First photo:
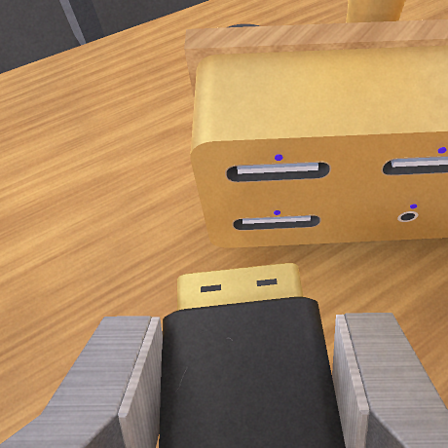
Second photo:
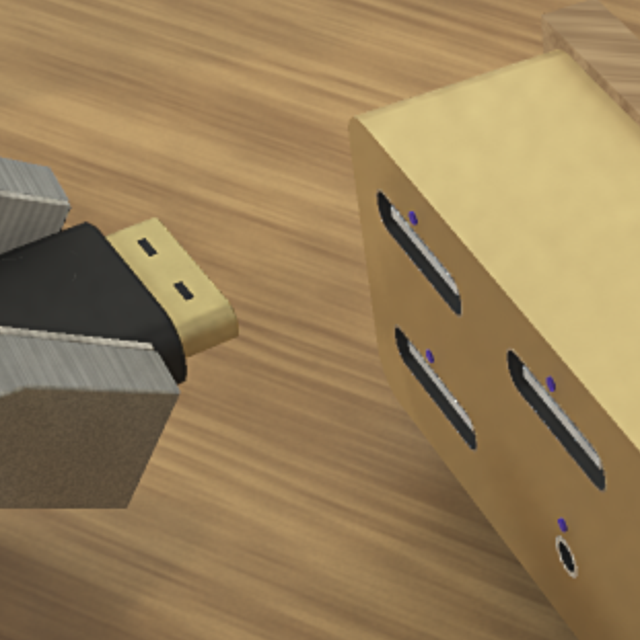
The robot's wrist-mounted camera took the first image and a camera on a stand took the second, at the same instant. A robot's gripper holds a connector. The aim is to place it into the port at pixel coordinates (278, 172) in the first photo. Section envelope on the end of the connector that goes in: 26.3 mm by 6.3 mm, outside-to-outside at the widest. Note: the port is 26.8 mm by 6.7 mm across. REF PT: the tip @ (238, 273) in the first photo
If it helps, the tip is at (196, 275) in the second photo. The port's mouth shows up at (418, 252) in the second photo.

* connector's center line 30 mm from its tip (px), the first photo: (251, 431)
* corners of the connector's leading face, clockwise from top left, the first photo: (175, 274), (298, 261), (297, 273), (180, 285)
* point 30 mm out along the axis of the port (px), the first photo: (287, 281)
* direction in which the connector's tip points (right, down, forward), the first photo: [-0.11, -0.81, 0.58]
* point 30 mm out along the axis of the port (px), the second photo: (213, 326)
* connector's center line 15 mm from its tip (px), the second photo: (91, 317)
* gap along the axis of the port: 28.0 mm
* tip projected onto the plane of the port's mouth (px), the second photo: (385, 208)
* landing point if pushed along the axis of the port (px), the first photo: (237, 172)
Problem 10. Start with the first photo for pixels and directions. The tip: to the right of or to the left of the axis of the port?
left
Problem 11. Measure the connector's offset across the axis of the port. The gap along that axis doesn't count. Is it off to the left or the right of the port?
left
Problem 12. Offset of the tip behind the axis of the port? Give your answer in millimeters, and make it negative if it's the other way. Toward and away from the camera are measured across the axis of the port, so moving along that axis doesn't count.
-0.8
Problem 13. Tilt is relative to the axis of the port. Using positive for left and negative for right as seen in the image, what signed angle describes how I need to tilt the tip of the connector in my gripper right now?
-4°
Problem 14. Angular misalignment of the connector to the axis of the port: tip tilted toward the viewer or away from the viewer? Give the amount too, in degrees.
0 degrees
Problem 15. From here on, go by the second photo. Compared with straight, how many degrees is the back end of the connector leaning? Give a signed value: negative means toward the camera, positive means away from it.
-3°
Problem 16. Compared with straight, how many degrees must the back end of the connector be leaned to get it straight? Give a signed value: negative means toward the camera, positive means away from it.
+3°
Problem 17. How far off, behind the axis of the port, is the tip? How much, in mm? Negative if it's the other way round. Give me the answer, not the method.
+7.7
